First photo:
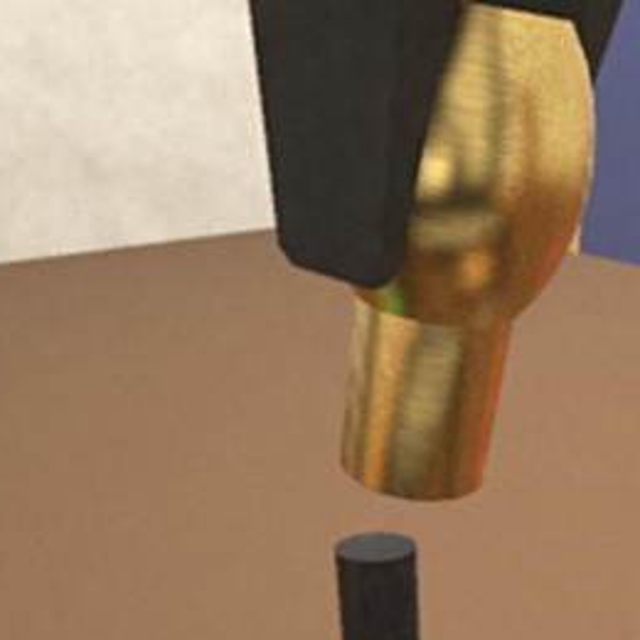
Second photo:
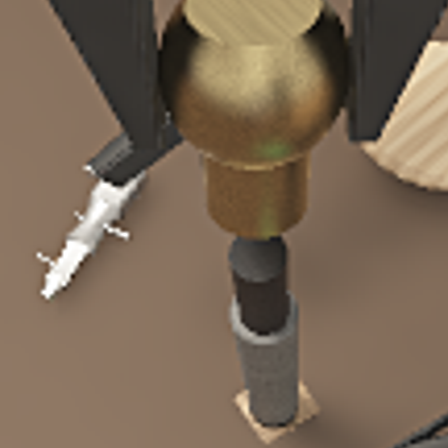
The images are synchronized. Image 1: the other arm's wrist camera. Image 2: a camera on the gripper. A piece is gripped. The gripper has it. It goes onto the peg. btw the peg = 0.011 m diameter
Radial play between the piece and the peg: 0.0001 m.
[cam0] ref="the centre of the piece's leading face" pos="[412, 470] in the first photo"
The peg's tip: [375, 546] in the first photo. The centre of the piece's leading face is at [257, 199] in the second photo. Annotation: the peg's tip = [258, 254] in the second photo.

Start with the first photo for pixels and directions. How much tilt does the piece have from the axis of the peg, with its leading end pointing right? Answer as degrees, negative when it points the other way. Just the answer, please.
-10

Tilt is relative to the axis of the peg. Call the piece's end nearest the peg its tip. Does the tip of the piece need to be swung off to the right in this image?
Yes.

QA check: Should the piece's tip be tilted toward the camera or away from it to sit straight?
The tip should be tilted 8° toward the camera.

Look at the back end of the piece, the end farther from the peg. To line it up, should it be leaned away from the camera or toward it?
Away

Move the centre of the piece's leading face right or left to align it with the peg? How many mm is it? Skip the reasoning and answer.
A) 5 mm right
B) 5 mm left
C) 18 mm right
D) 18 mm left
B

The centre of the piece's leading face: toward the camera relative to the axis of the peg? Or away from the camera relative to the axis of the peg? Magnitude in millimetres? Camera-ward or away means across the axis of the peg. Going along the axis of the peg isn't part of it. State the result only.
toward, 4 mm

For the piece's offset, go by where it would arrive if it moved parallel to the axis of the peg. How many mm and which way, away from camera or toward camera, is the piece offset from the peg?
4 mm toward the camera.
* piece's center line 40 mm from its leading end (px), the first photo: [464, 105]
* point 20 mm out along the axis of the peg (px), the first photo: [366, 394]
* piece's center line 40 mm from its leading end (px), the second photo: [253, 44]
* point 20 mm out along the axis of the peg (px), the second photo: [254, 213]
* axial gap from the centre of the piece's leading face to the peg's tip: 11 mm
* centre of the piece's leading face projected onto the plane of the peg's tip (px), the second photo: [259, 223]
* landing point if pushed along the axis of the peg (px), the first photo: [415, 554]
